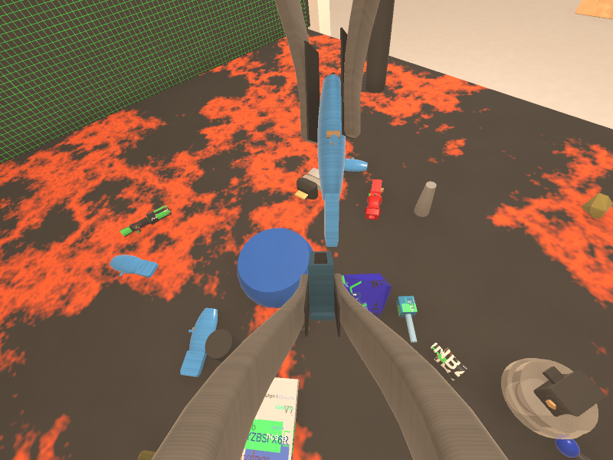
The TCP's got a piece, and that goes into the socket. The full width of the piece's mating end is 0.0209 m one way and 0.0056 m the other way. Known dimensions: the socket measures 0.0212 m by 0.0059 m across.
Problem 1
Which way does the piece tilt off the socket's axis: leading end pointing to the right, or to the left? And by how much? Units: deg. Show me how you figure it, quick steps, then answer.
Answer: Leading end at (330, 242)
50 mm back along its center line: (331, 133)
If it were straight, that would be at (328, 133)
The difference has a component of 2.9 px to the right
At about 2.24 px/mm, that's 2.9 / 2.24 = 1.3 mm
Its rear end leans asin(1.3 / 50) = 1° that way, so its leading end points to the left
So: 1° left
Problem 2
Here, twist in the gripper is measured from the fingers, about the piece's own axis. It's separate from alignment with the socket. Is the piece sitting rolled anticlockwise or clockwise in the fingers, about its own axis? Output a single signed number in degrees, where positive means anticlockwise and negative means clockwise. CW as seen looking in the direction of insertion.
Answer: +28
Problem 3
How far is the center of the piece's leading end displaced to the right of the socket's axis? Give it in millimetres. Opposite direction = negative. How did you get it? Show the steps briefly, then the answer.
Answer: Leading end at (330, 242), socket at (320, 257)
Gap along the axis ≈ 7.0 mm
Pushed straight in, it lands at (330, 257)
Its miss has a component of 10.3 px to the right
Scale that way ≈ 2.09 px/mm
Offset = 10.3 / 2.09 = 4.9 mm
So: +4.9
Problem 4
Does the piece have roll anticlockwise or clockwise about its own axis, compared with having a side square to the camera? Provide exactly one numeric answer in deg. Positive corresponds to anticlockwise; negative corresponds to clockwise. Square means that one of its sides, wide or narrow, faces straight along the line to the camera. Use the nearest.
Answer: +4
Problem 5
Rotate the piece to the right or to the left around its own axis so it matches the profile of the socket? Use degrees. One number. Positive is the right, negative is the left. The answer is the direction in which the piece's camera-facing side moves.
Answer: -1
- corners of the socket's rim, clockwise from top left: (314, 252), (326, 252), (327, 263), (314, 263)
